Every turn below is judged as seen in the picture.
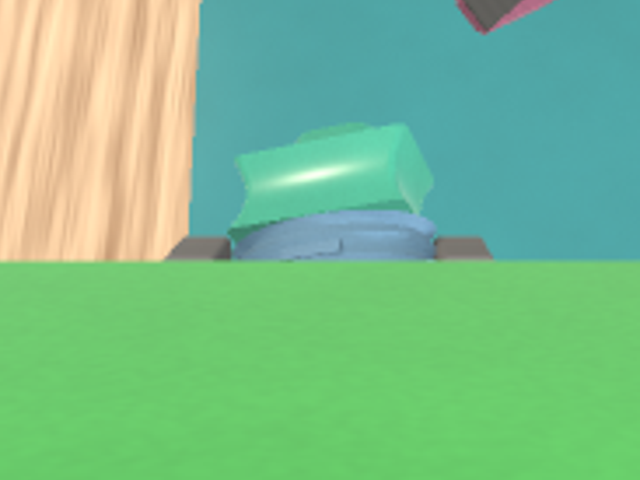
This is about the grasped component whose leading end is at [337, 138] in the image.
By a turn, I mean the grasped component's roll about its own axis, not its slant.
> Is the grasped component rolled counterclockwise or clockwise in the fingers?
counterclockwise
